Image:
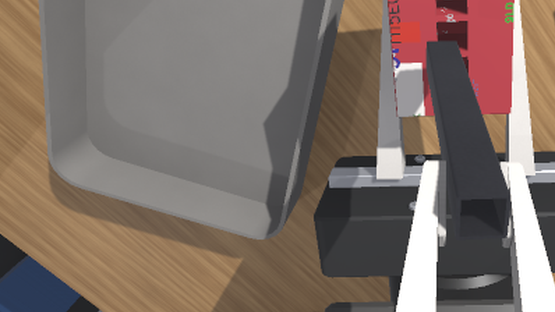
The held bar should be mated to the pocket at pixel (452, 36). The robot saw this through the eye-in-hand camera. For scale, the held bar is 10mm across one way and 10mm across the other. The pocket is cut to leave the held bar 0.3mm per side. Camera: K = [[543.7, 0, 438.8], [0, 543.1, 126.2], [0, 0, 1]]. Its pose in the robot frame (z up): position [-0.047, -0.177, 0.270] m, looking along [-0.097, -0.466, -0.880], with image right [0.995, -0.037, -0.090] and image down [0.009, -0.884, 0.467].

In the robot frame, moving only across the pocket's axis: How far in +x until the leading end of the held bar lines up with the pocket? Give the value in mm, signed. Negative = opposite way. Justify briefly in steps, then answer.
Move right ≈ 3.7 mm, along [1.00, -0.03, -0.08]
Move away from the camera ≈ -2.7 mm, along [-0.03, -1.00, 0.01]
x: 3.7 × 1.0 + -2.7 × -0.03 = 3.8 mm
Answer: 3.8

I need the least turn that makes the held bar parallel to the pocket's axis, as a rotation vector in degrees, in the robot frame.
[0, -5, 0]

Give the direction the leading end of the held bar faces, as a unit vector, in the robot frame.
[-0.17, 0.00, -0.98]

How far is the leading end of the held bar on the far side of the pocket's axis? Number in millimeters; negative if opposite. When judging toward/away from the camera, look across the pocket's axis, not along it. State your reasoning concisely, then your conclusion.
Leading end at (441,55), pocket at (452,36)
Gap along the axis ≈ 11.6 mm
Pushed straight in, it lands at (441,44)
Its miss has a component of 7.4 px away from the camera
Scale that way ≈ 2.78 px/mm
Offset = 7.4 / 2.78 = 2.7 mm
Answer: 2.7

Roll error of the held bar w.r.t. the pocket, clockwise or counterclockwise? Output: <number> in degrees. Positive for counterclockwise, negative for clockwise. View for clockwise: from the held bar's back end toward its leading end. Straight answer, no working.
-3

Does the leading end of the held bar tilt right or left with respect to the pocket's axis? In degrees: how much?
Left, 5 degrees

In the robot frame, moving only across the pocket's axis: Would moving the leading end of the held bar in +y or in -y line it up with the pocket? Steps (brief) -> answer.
Move right ≈ 3.7 mm, along [1.00, -0.03, -0.08]
Move away from the camera ≈ -2.7 mm, along [-0.03, -1.00, 0.01]
y: 3.7 × -0.03 + -2.7 × -1.0 = 2.6 mm
Answer: +y
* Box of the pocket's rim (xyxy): [436, 20, 468, 51]
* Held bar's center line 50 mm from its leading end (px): (459,125)
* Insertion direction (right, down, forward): [0.01, -0.46, 0.89]
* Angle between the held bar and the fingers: 22 degrees
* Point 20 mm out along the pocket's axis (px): (452,56)
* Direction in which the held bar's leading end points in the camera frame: [-0.08, -0.46, 0.88]
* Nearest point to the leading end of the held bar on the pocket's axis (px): (452,47)
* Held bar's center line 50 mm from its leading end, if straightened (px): (439,125)
